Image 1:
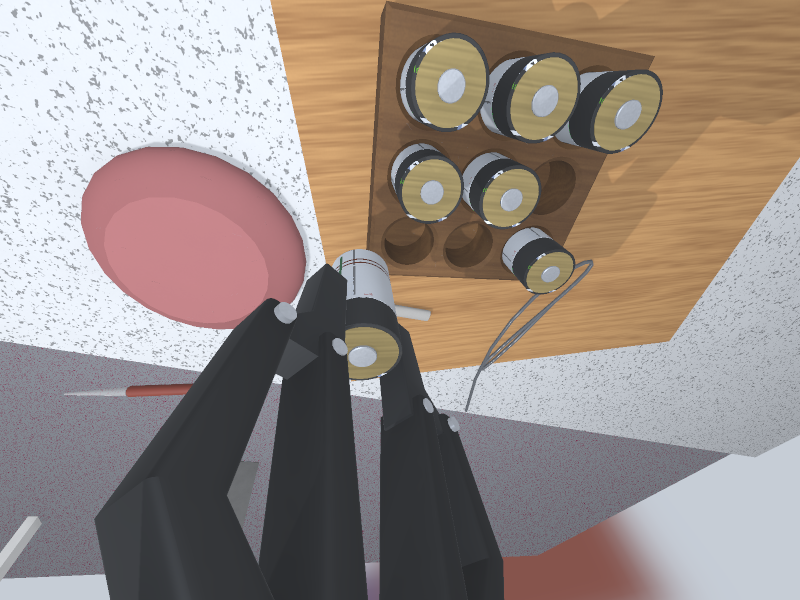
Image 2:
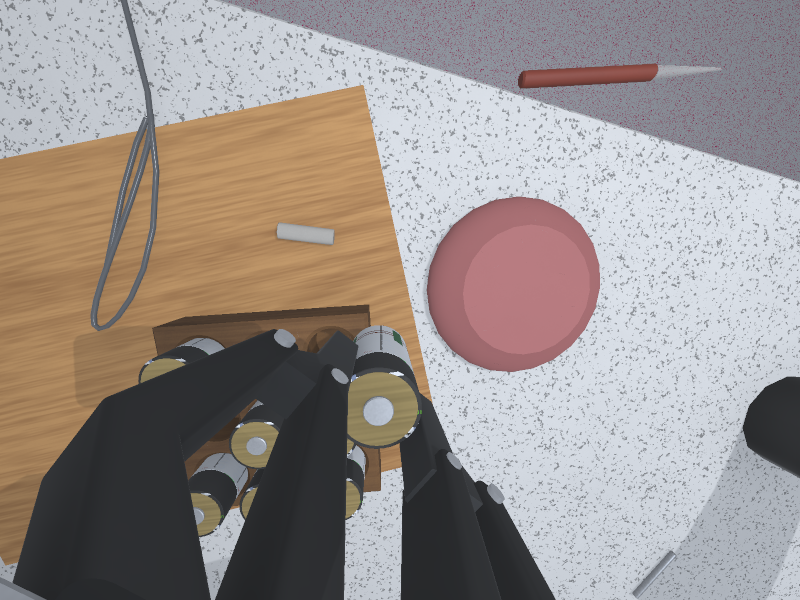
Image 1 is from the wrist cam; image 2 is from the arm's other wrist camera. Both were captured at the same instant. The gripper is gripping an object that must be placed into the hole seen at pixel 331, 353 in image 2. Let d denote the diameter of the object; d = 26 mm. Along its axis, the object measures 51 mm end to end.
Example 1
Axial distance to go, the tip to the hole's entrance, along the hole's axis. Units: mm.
22.1 mm
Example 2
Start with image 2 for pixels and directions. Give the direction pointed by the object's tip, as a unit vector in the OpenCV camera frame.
[-0.07, -0.16, 0.98]
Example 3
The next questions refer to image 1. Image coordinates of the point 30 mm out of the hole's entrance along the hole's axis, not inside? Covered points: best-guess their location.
(420, 273)
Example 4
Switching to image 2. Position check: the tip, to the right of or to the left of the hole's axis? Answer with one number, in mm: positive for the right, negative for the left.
22.5
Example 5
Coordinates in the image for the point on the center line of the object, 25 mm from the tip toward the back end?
(378, 374)
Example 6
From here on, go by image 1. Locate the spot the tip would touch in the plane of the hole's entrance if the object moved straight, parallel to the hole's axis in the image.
(359, 252)
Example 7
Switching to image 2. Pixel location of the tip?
(378, 352)
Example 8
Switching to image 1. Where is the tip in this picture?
(360, 274)
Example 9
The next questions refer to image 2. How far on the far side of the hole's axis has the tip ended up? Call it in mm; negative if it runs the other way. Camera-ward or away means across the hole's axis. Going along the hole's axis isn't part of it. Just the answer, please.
-14.1
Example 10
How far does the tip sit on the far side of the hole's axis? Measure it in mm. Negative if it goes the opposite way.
-14.1
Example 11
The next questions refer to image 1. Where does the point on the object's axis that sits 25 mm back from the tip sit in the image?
(361, 307)
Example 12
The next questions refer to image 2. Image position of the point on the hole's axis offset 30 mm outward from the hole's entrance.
(320, 376)
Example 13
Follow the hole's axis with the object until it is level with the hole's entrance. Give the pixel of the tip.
(378, 338)
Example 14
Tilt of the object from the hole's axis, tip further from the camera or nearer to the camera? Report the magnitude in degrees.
0°
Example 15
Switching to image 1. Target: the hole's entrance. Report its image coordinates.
(409, 244)
